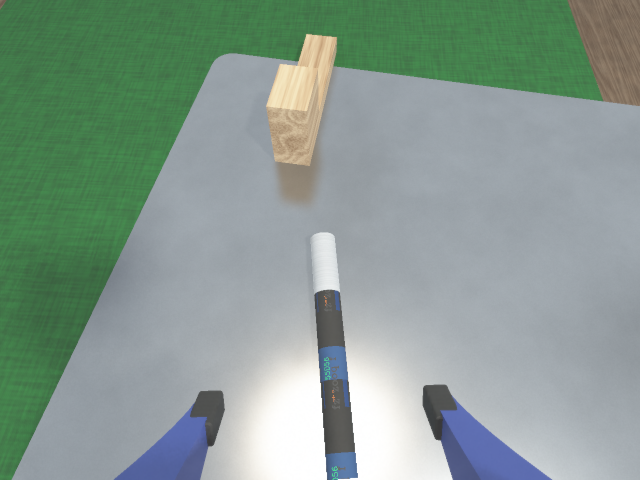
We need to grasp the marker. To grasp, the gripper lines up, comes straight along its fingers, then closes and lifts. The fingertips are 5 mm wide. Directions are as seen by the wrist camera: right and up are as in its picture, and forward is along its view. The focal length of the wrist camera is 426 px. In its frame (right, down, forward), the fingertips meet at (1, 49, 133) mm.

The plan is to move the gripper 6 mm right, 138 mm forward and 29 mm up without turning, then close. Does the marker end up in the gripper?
Yes.

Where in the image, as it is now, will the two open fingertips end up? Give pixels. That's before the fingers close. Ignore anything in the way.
(282, 273) and (379, 271)

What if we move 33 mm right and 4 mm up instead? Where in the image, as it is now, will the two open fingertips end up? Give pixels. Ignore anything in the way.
(329, 388) and (527, 383)

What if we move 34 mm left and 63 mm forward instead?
(181, 349) and (315, 345)

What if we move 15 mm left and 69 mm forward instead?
(225, 345) and (355, 342)

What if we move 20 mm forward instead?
(238, 379) and (410, 374)

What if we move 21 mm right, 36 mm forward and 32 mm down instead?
(297, 446) and (452, 442)

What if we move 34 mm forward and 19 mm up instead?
(243, 318) and (401, 314)

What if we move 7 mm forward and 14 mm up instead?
(229, 348) and (416, 343)

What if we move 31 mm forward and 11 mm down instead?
(242, 397) and (403, 393)
